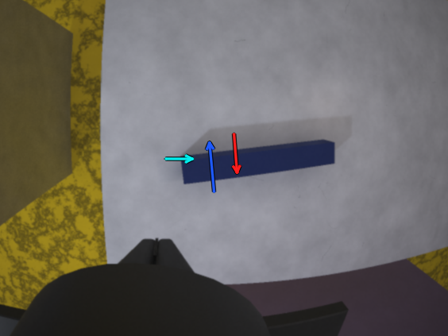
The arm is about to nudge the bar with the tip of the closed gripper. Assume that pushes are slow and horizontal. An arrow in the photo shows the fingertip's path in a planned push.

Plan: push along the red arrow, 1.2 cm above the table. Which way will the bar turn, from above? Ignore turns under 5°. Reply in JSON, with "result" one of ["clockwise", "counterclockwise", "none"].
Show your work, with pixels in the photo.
The push goes from (234, 134) to (237, 172).
In the photo, it goes mostly down.
The center of mass is at (261, 159).
The push's line passes left of the center of mass.
Pushing down, left of the center of mass, turns it counterclockwise.
Answer: {"result": "counterclockwise"}
